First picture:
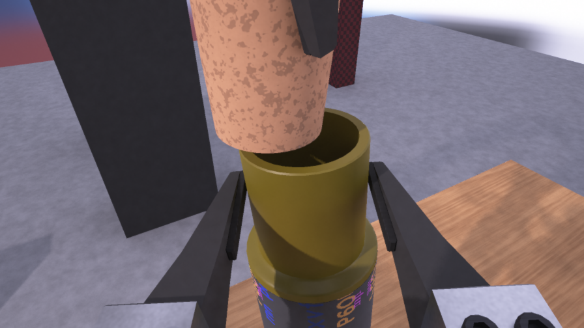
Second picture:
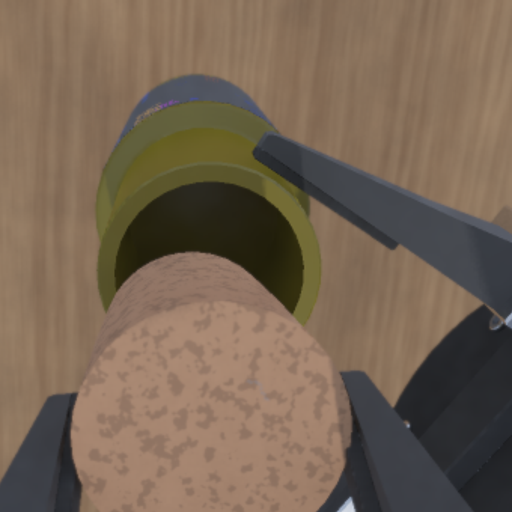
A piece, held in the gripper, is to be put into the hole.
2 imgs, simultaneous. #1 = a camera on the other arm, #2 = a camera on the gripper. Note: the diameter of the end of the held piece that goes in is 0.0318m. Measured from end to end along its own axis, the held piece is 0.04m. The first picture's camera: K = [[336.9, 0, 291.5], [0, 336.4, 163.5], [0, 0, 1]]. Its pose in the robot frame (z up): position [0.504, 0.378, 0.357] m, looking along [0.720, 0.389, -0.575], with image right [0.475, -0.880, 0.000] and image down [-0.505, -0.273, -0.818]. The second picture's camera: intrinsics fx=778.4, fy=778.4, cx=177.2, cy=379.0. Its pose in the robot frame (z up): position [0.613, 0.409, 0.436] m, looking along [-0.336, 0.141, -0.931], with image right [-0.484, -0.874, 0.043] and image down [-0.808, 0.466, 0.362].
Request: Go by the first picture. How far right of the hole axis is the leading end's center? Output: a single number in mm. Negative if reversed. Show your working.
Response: Leading end at (268, 124), hole at (303, 135)
Gap along the axis ≈ 5.4 mm
Pushed straight in, it lands at (271, 141)
Its miss has a component of 32.6 px left
Scale that way ≈ 3.47 px/mm
Offset = 32.6 / 3.47 = 9.4 mm
So: -9.4

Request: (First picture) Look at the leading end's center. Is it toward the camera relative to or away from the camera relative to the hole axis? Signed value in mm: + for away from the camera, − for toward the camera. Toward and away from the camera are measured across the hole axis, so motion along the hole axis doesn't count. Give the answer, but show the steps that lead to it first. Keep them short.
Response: The first picture: leading end at (268, 124), hole at (303, 135)
The second picture: leading end at (190, 338), hole at (209, 277)
Let g be the gap along the axis, d the offset away from the first picture's camera, and s the offset to the right in the first picture
s ≈ -9.4 mm
In the first picture it looks 3.6 mm out along the axis: 0.87 g + 0.5 d + 0.03 s = 3.6
In the second picture it looks -4.2 mm across the axis (right is positive): -0.81 d + 0.58 s = -4.2
Solving: g = 5.4 mm, d = -1.5 mm
So: -1.5

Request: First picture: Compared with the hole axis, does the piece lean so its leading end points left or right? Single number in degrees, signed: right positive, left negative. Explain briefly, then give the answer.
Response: Leading end at (268, 124)
30 mm back along its center line: (266, 7)
If it were straight, that would be at (252, 7)
The difference has a component of 13.3 px right
At about 4.42 px/mm, that's 13.3 / 4.42 = 3.0 mm
Its rear end leans asin(3.0 / 30) = 6° that way, so its leading end points left
So: -6
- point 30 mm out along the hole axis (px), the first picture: (295, 26)
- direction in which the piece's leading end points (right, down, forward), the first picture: [-0.02, 0.82, 0.57]
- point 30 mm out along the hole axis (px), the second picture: (216, 345)
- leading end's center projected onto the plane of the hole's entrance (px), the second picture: (190, 326)

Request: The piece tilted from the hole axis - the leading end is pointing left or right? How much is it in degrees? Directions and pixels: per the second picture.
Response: left, 3°

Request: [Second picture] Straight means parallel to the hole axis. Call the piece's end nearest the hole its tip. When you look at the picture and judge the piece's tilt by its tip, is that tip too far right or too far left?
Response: The tip is too far left.
